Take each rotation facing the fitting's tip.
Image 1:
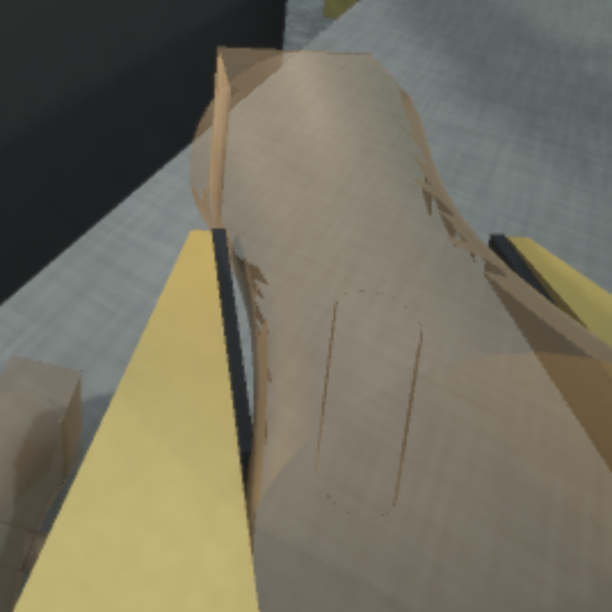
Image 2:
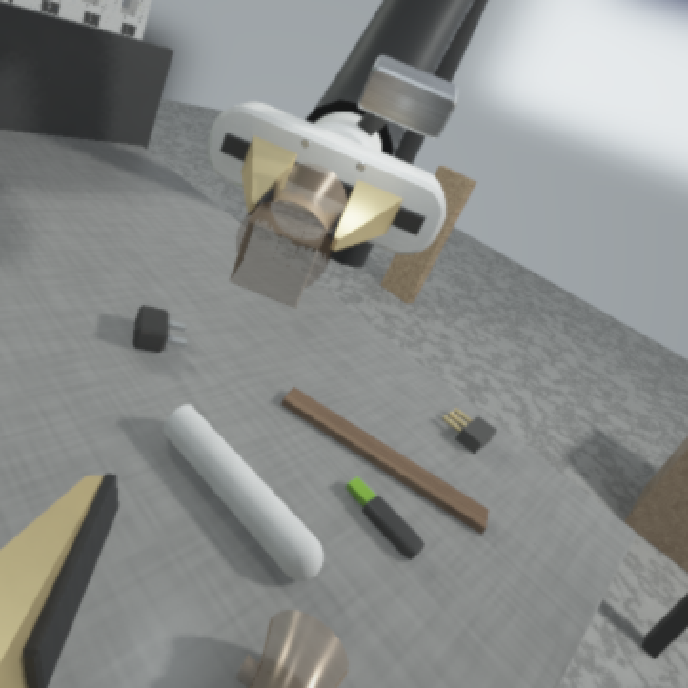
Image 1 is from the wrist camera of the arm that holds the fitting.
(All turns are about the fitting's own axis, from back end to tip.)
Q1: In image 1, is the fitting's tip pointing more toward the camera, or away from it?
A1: Away
